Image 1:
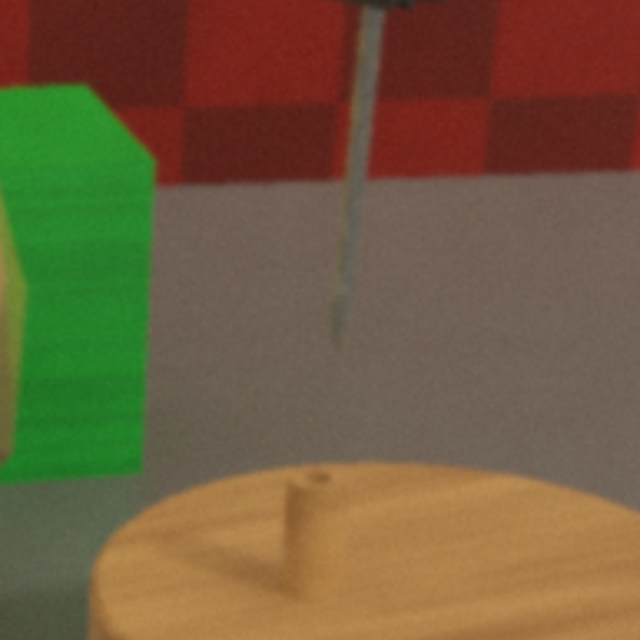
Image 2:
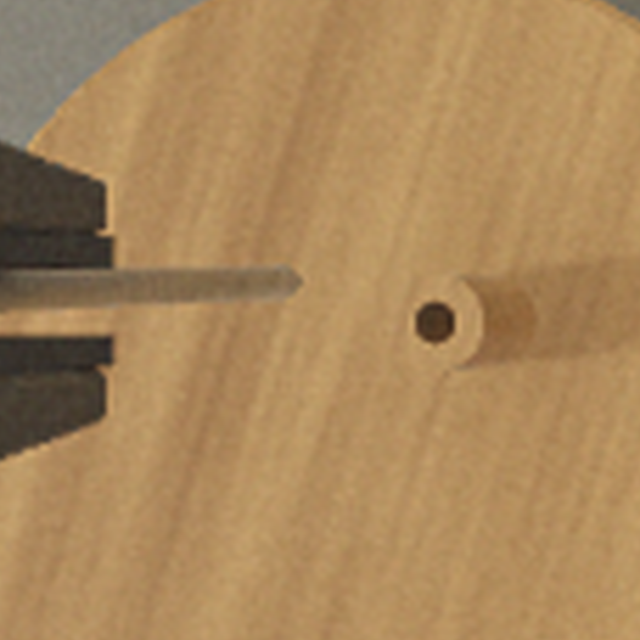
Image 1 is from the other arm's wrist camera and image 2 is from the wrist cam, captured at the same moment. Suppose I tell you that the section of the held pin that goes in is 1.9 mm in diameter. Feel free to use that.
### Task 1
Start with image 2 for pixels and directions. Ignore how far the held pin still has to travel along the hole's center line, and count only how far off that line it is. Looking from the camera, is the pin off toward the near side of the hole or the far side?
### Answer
Far side
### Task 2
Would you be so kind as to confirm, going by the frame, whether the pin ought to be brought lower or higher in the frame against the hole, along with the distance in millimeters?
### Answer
Lower, 2.5 mm
